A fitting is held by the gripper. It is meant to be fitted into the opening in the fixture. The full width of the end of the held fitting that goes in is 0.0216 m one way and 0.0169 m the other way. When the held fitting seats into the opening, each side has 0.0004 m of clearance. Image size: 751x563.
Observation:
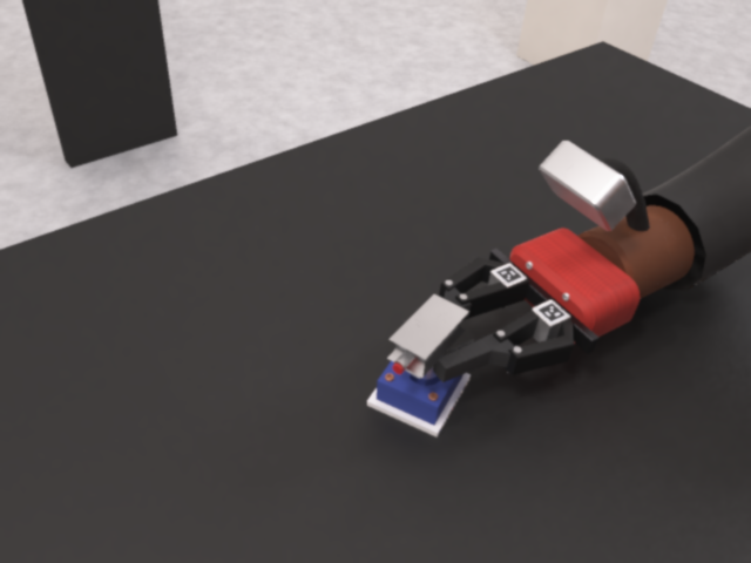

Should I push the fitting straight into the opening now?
No. Twist the fitting 8° counterclockwise, as seen from its rear end. Move the fitting 1.0 mm right and 3.5 mm farther from the camera. Then guide it straight in.
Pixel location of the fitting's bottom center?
x=424, y=366
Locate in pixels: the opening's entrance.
x=425, y=371
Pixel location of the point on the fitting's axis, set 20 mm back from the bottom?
x=427, y=343
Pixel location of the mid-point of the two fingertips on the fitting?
x=422, y=351
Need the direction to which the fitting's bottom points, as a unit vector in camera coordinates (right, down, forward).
[-0.05, 0.75, 0.66]
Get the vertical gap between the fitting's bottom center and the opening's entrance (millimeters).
8.5
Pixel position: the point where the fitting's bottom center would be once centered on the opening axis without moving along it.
x=426, y=362
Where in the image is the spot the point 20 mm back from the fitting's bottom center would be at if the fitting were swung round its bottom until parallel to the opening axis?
x=427, y=343
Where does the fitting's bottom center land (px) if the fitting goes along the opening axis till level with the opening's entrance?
x=422, y=375
